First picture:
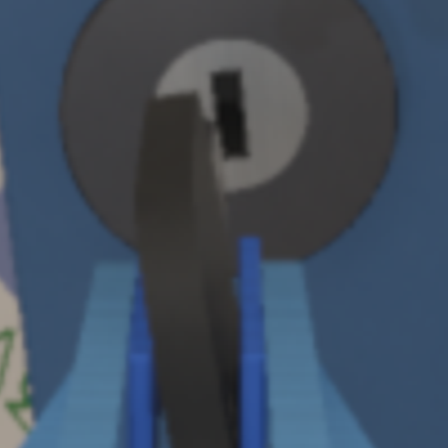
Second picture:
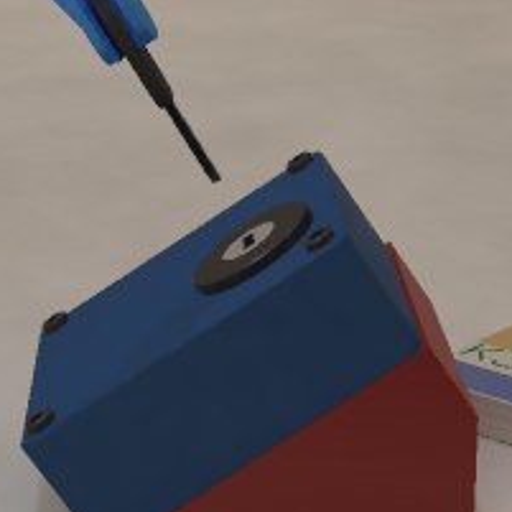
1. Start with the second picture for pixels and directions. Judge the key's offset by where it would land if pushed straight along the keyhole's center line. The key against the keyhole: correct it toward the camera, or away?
away
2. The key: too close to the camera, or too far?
Too close
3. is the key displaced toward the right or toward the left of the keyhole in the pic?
toward the right
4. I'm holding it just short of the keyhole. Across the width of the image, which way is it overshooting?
To the right.
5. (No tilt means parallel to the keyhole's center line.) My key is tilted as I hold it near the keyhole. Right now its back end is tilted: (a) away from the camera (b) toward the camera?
a
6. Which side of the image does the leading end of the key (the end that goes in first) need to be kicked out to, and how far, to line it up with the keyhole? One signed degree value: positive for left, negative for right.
-2.8°
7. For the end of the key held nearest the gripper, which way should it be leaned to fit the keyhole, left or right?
left
